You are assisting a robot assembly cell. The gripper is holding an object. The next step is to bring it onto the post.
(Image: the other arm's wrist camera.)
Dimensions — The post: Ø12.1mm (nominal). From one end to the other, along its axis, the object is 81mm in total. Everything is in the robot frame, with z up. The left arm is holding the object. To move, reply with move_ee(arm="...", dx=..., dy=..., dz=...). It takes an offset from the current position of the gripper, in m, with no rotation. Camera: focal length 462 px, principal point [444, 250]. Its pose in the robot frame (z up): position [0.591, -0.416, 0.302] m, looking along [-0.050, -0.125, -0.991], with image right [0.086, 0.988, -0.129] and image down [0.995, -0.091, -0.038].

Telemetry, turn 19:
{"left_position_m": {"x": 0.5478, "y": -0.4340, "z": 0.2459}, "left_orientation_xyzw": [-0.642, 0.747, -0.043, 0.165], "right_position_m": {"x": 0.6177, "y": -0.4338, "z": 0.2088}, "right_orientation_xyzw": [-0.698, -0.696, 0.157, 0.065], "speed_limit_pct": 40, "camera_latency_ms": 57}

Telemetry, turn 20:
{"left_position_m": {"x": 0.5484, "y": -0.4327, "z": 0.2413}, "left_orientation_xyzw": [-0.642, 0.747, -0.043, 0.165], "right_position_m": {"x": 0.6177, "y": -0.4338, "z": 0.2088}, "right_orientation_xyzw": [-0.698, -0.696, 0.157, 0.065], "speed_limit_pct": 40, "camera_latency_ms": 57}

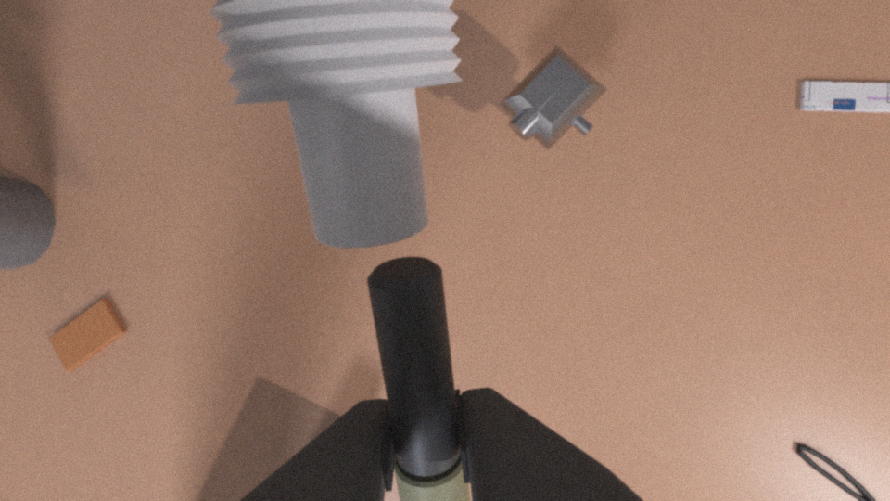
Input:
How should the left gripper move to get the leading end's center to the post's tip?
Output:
move_ee(arm="left", dx=0.0066, dy=0.0040, dz=-0.0018)
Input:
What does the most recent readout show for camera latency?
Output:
57 ms
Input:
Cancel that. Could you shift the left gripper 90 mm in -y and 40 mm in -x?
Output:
move_ee(arm="left", dx=-0.0400, dy=-0.0900, dz=0.0000)
